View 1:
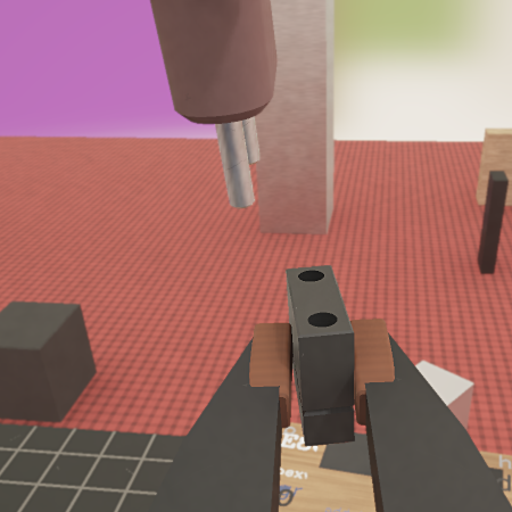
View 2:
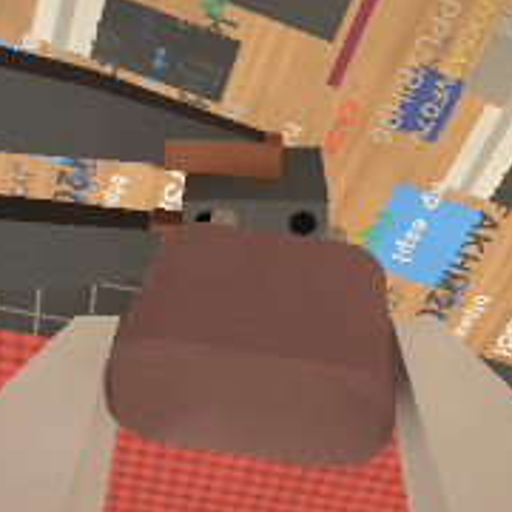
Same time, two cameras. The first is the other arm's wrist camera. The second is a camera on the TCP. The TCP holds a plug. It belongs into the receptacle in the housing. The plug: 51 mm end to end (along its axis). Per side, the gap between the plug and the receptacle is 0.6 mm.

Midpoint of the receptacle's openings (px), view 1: [316, 296]
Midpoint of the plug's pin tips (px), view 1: [246, 181]
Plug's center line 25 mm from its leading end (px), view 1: [222, 34]
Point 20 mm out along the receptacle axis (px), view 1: [312, 199]
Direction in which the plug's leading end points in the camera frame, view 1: [0.10, 0.78, 0.62]
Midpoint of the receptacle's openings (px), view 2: [255, 223]
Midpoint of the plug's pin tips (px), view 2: [279, 227]
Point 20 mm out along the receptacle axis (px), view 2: [255, 276]
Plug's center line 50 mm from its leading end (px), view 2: [246, 410]
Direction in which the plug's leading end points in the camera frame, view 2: [0.10, -0.52, 0.85]
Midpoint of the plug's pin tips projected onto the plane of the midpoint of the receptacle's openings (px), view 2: [276, 169]
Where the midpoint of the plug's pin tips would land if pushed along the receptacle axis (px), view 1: [257, 292]

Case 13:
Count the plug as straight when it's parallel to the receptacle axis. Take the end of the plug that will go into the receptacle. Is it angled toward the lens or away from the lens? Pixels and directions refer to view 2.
Away from the lens

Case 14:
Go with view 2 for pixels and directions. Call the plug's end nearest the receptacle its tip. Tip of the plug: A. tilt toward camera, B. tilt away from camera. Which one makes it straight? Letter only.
A

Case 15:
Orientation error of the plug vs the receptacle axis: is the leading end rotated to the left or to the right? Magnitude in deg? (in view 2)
Right, 5.7 degrees

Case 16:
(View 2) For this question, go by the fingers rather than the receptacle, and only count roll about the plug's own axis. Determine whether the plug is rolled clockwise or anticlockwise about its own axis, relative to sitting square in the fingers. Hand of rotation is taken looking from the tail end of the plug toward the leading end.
Clockwise

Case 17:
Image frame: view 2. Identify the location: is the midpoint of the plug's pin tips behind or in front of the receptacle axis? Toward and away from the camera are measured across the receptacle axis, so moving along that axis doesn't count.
In front

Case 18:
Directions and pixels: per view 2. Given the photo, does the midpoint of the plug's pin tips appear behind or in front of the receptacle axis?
In front

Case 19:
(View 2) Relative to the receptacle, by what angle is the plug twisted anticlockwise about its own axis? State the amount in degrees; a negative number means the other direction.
-6.2

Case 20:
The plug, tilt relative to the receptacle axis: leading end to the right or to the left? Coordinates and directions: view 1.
Right

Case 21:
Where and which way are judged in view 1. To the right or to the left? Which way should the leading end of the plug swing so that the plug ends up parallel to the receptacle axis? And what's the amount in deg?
Left, 3.3 degrees
